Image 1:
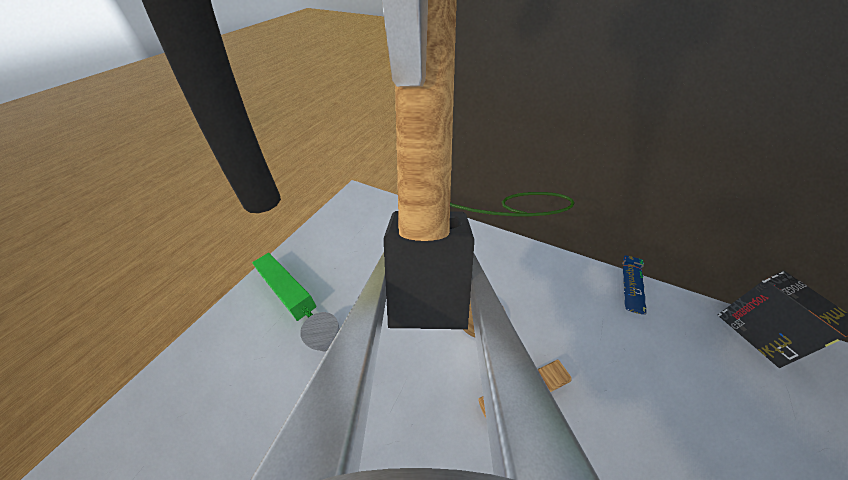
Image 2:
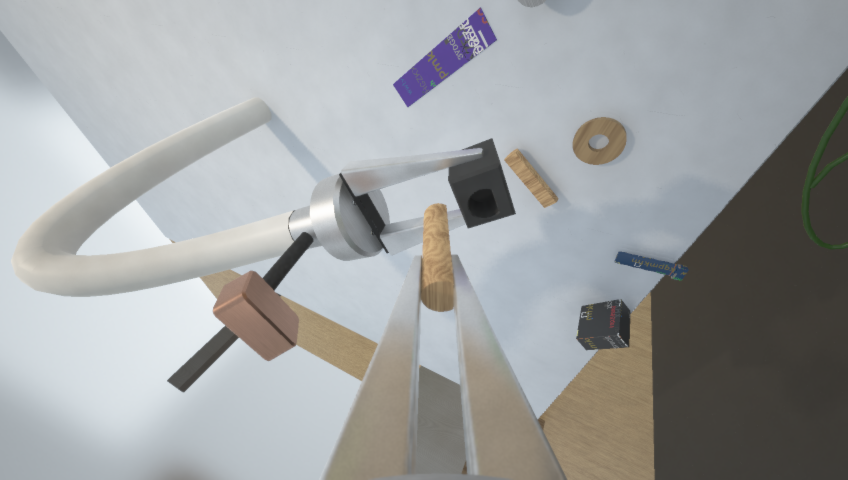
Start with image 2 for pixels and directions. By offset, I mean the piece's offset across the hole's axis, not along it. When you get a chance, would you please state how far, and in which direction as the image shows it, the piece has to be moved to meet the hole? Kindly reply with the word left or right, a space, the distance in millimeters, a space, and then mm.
right 33.9 mm
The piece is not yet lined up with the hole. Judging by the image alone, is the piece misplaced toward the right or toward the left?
Toward the left
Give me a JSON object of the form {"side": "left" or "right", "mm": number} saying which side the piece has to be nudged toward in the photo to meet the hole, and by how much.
{"side": "right", "mm": 33.9}
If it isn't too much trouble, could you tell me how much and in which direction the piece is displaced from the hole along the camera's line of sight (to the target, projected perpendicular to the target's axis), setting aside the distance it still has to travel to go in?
3.7 mm away from the camera
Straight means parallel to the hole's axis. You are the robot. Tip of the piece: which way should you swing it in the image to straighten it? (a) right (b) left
a
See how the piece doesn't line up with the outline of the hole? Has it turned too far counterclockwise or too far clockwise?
clockwise
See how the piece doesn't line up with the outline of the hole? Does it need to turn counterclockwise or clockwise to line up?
counterclockwise
